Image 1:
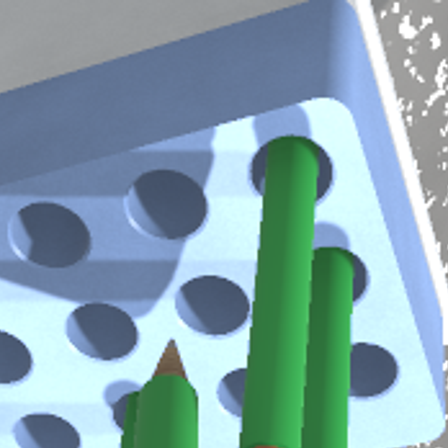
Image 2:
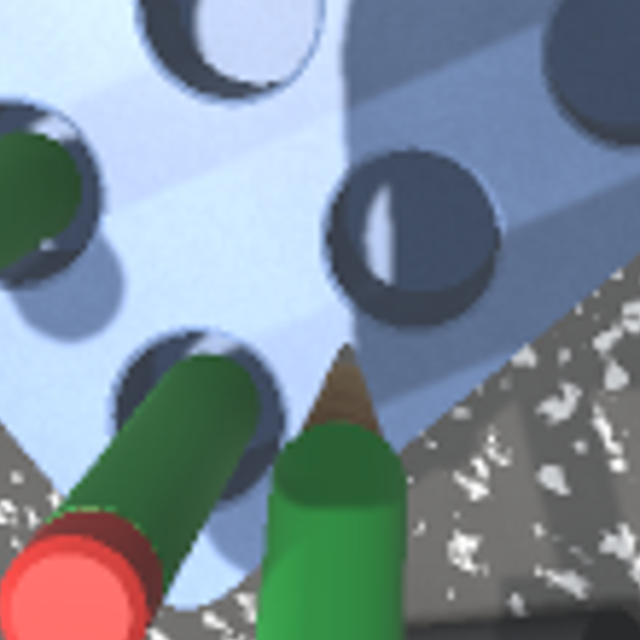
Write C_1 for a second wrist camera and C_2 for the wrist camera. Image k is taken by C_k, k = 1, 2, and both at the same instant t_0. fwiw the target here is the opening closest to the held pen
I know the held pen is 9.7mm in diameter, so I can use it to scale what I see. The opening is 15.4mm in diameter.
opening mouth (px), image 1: [166, 207]
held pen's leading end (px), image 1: [171, 340]
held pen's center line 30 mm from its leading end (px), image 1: [167, 422]
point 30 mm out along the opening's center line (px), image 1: [150, 310]
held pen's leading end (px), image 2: [346, 349]
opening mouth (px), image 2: [412, 240]
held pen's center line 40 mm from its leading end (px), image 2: [332, 600]
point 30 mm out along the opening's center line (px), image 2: [401, 274]
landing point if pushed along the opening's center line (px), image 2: [370, 292]
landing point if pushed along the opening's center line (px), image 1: [193, 195]

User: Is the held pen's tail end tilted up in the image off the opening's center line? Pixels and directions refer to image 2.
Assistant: no

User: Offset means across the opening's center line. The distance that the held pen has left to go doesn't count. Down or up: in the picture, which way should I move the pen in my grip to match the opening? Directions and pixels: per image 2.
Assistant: up

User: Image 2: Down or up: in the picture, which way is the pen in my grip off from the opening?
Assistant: down

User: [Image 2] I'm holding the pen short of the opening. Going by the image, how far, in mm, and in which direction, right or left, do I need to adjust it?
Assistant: 4 mm, right

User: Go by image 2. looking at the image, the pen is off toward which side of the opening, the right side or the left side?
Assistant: the left side
